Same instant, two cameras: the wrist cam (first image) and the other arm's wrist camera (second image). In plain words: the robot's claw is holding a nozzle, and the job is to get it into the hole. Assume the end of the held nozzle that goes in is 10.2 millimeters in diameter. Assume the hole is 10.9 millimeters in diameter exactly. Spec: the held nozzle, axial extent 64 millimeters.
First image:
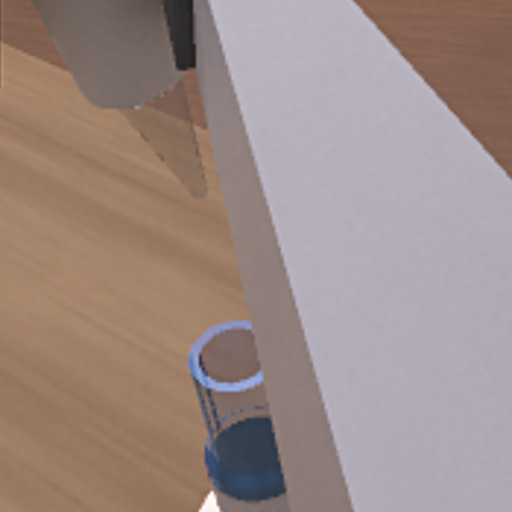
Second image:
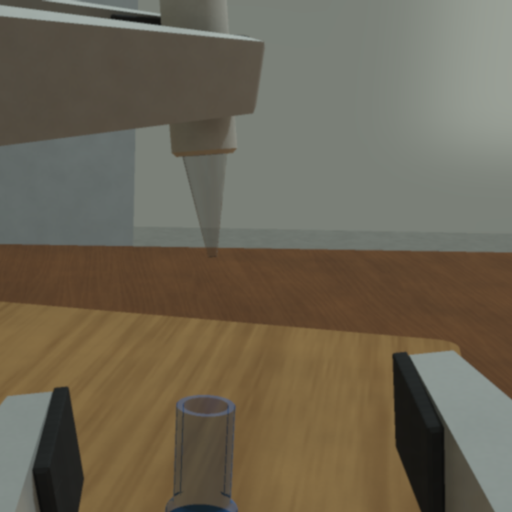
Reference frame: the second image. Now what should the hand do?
Tilt the nozzle's rear end 7° right and 7° to the near side, pivoting on its tip. Move the nozzle 0.9 mm to the far side. Then push it straight in.
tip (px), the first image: (200, 193)
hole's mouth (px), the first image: (233, 355)
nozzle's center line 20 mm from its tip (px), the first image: (148, 89)
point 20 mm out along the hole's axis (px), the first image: (213, 272)
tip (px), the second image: (212, 256)
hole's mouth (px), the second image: (205, 405)
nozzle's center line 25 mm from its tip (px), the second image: (204, 146)
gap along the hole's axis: 36.4 mm
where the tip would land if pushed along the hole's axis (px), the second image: (206, 406)
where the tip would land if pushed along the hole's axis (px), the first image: (239, 356)

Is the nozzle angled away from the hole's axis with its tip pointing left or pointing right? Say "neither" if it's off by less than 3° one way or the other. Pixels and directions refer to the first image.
right
